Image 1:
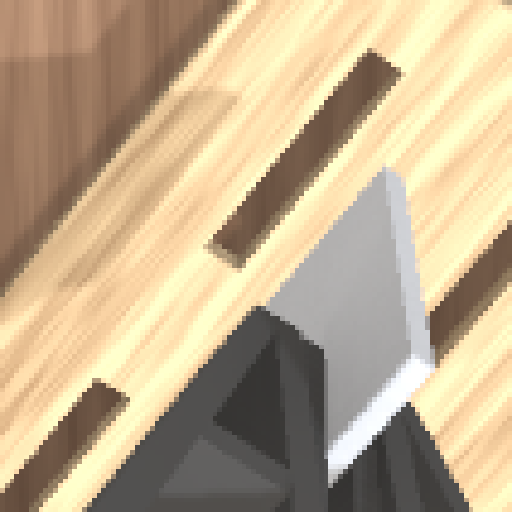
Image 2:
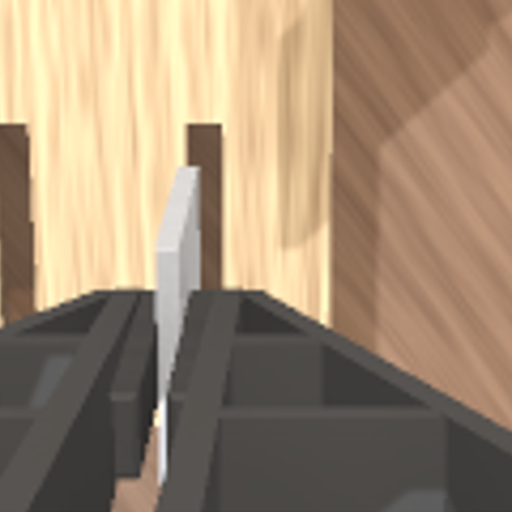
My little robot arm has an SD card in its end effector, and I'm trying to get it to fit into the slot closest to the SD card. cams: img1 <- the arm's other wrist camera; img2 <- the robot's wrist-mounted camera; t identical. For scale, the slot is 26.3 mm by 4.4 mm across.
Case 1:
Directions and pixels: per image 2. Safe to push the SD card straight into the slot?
Yes. It's lined up and straight, so slide it straight in.
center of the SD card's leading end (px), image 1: (307, 271)
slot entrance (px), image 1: (302, 162)
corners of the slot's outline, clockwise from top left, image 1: (368, 48), (405, 73), (238, 271), (202, 248)
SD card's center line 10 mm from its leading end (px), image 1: (310, 328)
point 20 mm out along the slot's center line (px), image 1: (308, 258)
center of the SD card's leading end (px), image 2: (190, 277)
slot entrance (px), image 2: (205, 234)
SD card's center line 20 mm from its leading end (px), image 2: (178, 336)
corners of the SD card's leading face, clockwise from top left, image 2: (178, 165), (198, 165), (202, 384), (182, 384)
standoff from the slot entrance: 20.4 mm
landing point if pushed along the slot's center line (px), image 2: (200, 227)
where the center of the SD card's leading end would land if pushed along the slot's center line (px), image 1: (301, 172)
